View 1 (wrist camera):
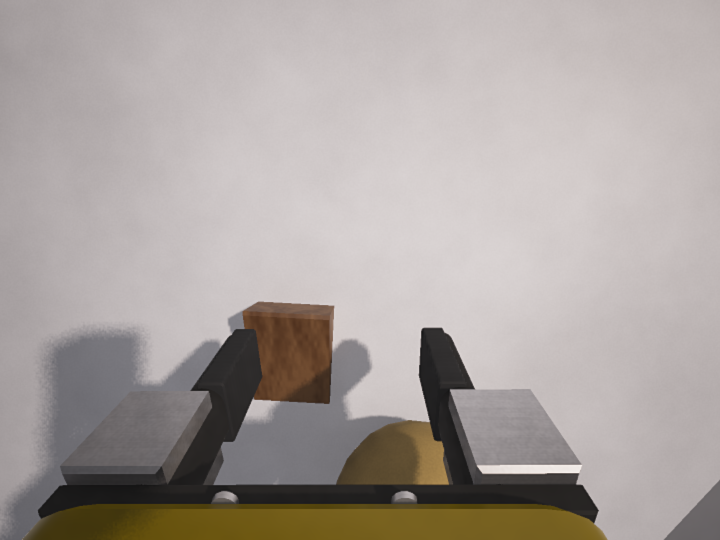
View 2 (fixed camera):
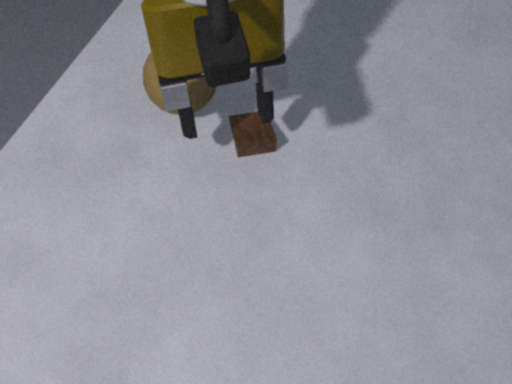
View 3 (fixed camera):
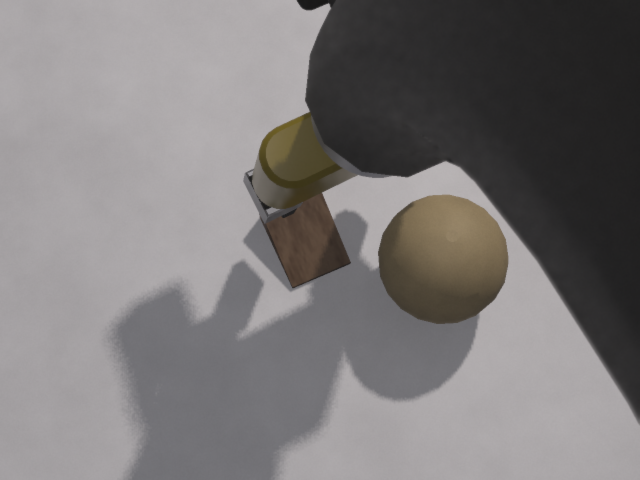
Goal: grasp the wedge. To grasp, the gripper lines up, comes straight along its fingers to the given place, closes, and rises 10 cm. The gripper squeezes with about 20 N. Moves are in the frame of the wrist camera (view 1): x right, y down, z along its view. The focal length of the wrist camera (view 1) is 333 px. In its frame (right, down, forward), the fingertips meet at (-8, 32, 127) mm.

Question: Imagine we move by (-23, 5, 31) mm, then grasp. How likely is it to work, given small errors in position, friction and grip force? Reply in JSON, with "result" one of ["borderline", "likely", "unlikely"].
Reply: {"result": "borderline"}
